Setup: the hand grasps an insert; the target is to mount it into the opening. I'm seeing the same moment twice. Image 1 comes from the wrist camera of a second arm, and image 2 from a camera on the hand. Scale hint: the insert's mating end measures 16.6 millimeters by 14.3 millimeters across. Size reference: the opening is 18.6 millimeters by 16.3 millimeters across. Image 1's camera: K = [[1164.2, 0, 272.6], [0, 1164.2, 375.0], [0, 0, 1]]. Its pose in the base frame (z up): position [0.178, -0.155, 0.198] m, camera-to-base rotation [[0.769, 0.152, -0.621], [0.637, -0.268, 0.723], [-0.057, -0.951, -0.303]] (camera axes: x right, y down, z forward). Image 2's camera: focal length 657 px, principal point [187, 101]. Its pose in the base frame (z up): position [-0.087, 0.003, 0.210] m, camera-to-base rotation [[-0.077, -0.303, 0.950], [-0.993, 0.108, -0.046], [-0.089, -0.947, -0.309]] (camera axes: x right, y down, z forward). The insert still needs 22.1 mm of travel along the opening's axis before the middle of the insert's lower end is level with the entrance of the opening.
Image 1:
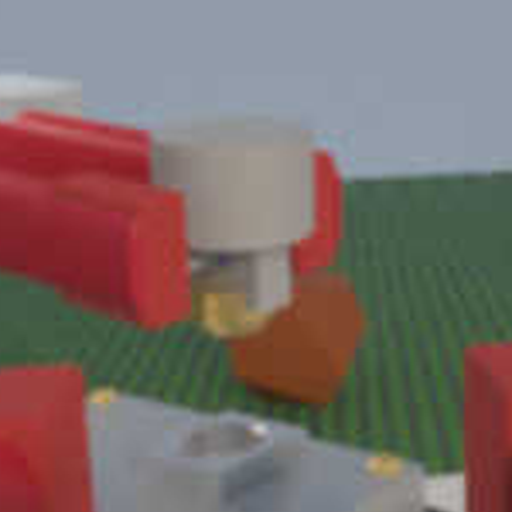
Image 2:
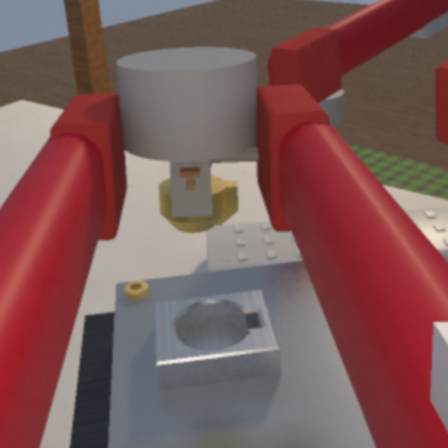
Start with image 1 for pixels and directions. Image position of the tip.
[238, 327]
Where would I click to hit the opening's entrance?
[223, 438]
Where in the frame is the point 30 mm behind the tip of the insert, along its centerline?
[232, 165]
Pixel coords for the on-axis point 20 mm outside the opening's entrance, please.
[215, 337]
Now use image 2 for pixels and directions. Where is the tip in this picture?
[194, 224]
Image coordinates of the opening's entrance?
[212, 323]
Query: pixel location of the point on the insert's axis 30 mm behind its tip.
[187, 86]
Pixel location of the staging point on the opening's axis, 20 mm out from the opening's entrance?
[205, 242]
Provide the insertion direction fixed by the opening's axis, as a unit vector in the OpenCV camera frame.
[0.09, 0.95, 0.31]
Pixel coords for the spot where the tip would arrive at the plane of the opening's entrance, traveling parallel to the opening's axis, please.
[202, 312]
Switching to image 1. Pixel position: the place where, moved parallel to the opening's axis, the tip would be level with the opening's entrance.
[246, 439]
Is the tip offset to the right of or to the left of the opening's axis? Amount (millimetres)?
Right, 4 mm
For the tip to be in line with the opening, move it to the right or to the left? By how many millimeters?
Left, 4 mm
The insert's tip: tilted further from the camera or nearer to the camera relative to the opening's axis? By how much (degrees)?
Further, 5.3°
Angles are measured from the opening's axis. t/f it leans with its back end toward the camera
true
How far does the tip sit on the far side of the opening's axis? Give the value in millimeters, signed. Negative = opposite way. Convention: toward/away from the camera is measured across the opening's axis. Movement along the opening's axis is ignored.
-2
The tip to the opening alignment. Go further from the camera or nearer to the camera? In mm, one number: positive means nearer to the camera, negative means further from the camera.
-2
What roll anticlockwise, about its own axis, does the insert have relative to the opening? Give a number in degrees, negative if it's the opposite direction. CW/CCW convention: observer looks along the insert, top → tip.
-5.1
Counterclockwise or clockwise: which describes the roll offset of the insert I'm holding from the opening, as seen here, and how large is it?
Clockwise, 5.1°.
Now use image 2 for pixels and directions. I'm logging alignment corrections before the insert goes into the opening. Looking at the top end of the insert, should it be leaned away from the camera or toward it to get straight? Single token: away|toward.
toward
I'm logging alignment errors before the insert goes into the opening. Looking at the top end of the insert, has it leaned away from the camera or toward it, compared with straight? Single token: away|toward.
away
